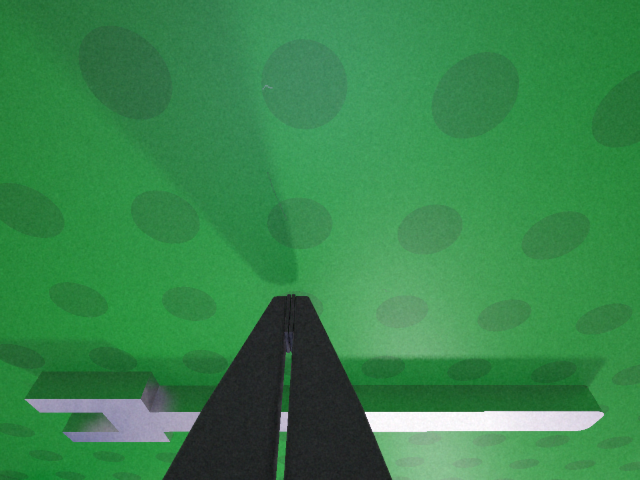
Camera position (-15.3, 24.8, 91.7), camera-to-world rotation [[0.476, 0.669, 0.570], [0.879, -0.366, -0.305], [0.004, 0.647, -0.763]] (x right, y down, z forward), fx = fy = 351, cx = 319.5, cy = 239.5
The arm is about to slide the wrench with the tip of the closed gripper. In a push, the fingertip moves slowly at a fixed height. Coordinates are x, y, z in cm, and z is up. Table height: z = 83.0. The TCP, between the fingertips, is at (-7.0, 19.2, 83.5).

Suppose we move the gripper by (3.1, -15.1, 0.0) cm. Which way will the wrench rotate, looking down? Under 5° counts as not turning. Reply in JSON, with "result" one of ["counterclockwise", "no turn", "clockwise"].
{"result": "counterclockwise"}

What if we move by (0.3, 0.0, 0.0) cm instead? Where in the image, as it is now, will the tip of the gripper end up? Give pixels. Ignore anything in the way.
(296, 308)

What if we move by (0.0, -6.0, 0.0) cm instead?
(168, 349)
